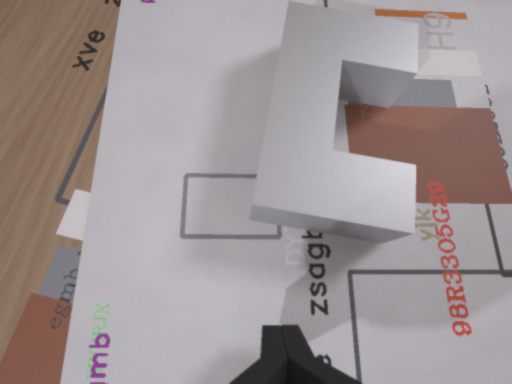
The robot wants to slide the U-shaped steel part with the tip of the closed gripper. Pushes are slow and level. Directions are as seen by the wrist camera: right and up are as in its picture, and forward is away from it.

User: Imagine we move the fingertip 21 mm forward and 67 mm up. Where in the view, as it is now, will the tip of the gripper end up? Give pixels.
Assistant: (275, 181)

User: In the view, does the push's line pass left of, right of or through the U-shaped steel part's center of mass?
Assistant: Left of it

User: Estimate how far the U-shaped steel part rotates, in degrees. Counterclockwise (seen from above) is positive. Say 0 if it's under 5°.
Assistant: -8

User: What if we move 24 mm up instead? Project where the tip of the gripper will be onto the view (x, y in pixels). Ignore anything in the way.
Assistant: (279, 286)
